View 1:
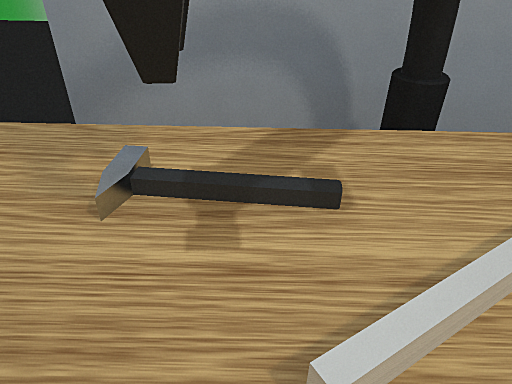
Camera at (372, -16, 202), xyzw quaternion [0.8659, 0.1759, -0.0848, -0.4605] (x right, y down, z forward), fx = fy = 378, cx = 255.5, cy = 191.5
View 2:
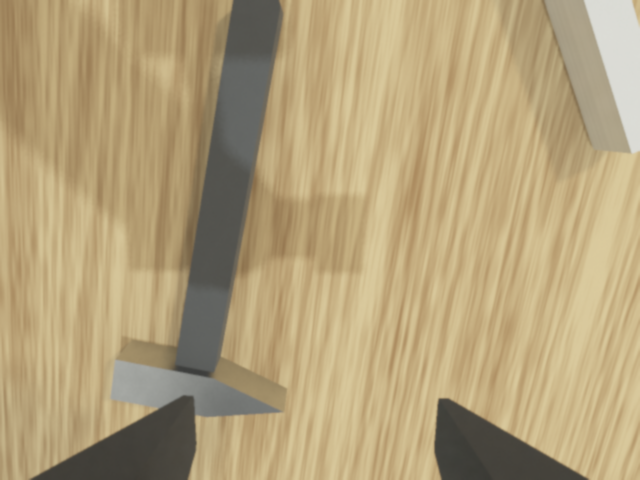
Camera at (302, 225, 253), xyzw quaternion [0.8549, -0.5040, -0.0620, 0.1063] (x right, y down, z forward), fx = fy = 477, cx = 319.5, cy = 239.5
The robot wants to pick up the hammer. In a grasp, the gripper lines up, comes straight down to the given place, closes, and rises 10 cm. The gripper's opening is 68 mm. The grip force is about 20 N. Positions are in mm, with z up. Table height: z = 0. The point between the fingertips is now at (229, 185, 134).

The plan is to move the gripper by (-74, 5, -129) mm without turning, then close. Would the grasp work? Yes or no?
No
